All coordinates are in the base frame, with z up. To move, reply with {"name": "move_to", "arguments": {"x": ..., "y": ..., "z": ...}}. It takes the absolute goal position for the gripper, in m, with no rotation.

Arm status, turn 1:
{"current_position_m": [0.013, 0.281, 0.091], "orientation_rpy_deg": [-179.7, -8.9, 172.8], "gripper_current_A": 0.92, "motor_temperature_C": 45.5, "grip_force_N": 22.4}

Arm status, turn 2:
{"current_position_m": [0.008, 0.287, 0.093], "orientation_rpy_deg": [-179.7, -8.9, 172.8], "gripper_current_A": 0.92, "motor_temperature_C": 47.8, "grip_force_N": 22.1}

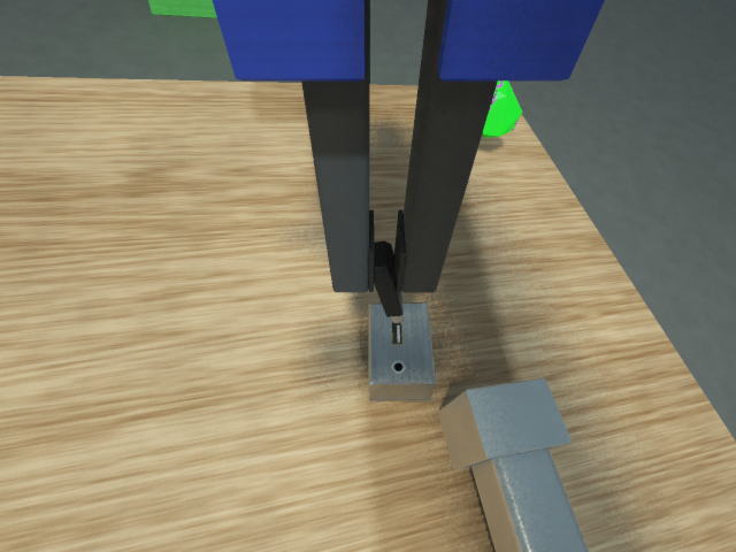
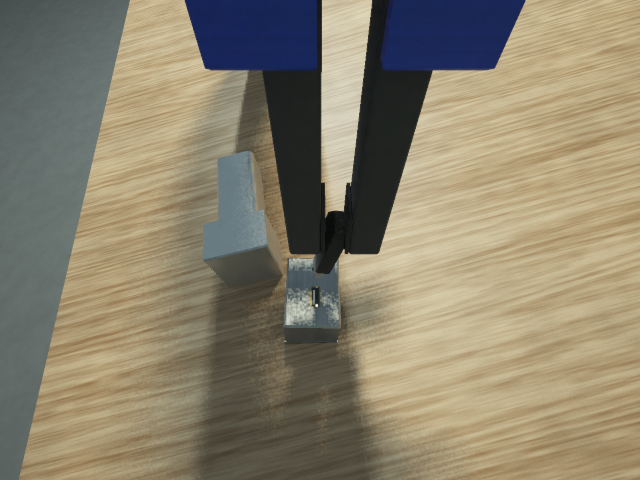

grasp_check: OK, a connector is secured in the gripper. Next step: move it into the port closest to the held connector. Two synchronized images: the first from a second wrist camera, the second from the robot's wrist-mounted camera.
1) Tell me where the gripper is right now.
[0.008, 0.287, 0.093]
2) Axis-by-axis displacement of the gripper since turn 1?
[-0.005, 0.006, 0.002]
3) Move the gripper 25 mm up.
{"name": "move_to", "arguments": {"x": 0.008, "y": 0.287, "z": 0.118}}
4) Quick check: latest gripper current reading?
0.92 A
